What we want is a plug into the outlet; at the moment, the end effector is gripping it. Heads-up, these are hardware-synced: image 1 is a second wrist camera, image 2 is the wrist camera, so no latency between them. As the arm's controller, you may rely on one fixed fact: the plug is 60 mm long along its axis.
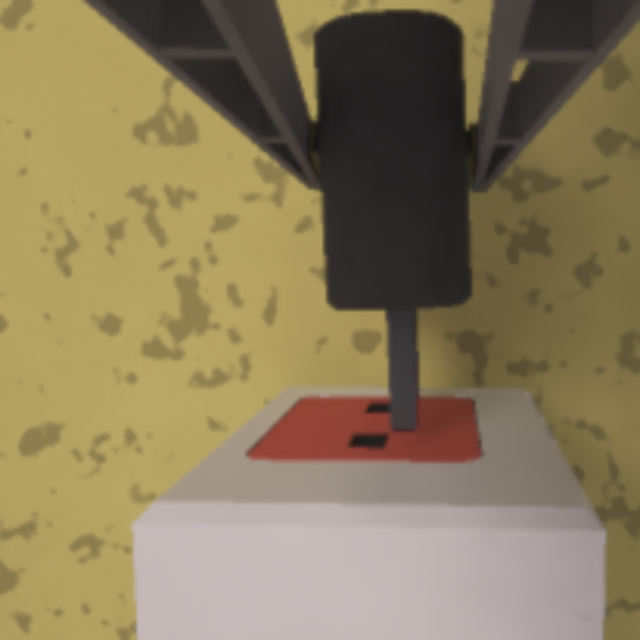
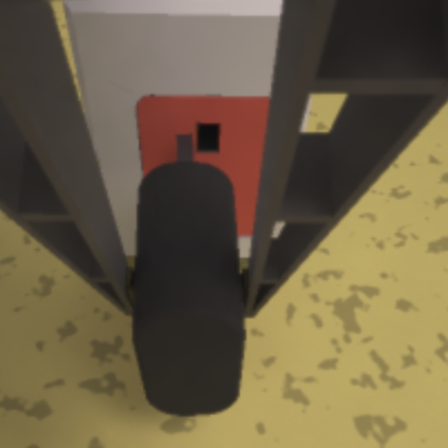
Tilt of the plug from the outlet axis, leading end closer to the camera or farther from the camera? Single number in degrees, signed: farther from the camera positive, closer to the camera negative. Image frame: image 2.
-1
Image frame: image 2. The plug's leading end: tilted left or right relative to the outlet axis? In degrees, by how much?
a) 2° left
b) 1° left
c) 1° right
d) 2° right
a
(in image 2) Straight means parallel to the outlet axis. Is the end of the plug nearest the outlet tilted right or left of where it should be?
left
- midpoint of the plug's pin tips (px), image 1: (407, 411)
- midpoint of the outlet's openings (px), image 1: (376, 422)
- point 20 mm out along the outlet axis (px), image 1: (375, 306)
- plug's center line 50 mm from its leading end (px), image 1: (395, 113)
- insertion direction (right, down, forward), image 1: [0.01, 1.00, 0.09]
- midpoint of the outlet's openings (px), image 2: (206, 176)
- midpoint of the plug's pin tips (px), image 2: (186, 182)
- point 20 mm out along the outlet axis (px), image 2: (206, 230)
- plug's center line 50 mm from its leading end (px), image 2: (190, 337)
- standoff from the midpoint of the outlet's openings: 2.0 mm
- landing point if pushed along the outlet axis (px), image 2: (187, 177)
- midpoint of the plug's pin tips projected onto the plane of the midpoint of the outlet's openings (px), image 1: (407, 422)
